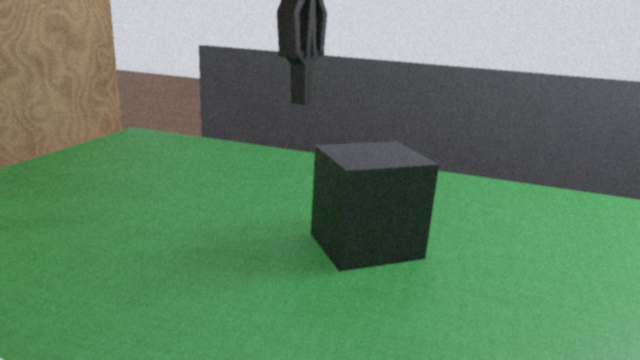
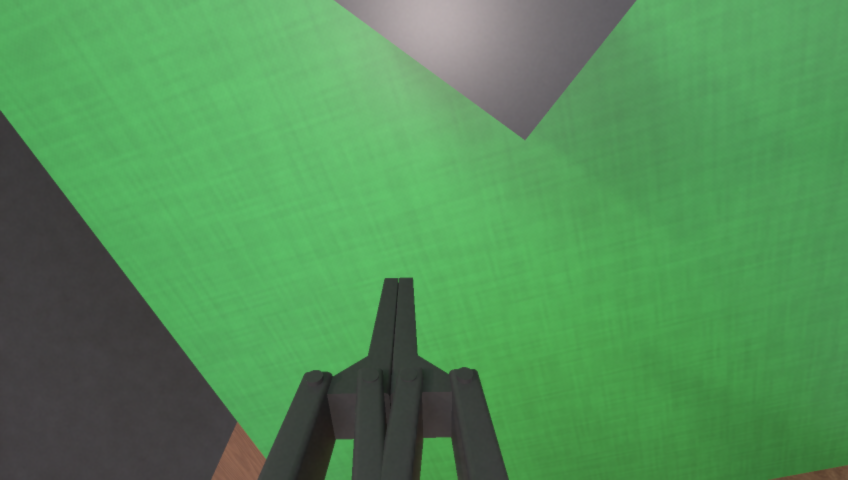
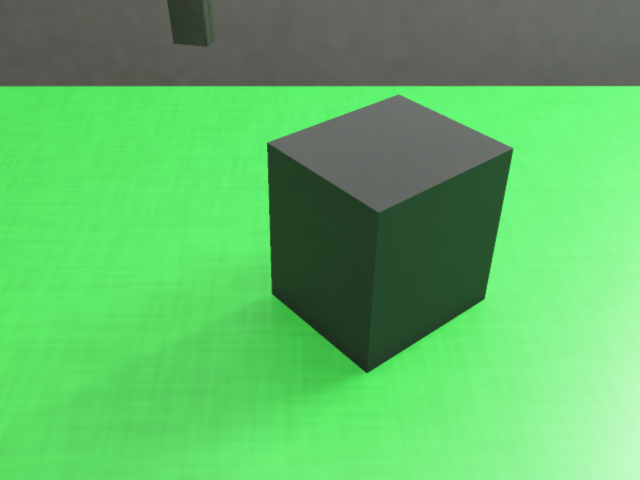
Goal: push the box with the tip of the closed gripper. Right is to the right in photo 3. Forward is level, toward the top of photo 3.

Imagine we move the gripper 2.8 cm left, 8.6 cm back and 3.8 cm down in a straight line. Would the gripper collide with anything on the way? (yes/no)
no
